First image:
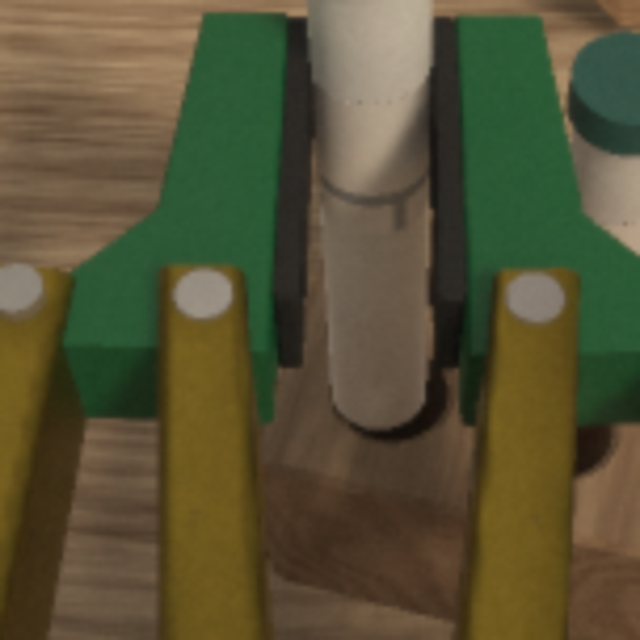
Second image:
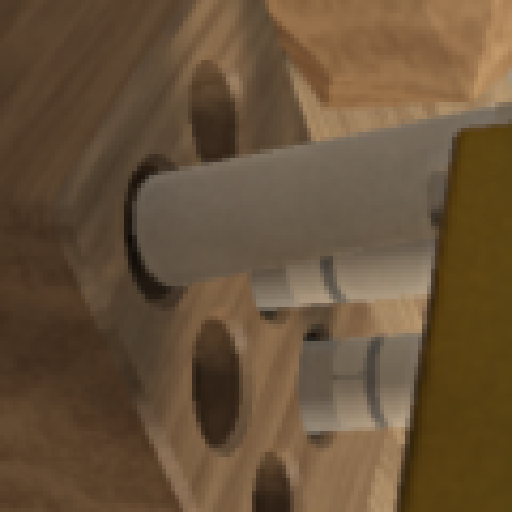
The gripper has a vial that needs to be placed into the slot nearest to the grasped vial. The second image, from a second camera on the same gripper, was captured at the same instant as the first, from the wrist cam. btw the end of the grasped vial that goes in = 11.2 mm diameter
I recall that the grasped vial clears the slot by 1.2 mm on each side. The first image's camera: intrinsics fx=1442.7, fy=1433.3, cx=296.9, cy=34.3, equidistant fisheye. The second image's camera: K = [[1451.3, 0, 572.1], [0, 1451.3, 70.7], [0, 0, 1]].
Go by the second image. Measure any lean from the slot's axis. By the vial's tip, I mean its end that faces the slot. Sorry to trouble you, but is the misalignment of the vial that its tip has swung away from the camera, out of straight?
No

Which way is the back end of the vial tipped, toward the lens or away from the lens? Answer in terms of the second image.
Away from the lens

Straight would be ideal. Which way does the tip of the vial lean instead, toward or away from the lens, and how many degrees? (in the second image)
Toward the lens, 2.3°

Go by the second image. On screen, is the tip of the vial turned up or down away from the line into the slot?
down

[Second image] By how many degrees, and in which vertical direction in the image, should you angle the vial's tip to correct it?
5.2° up

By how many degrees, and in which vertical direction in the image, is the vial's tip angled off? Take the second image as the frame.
5.2° down

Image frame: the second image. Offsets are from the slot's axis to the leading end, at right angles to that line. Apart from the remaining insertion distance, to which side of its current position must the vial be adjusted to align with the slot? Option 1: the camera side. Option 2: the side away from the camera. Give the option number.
2
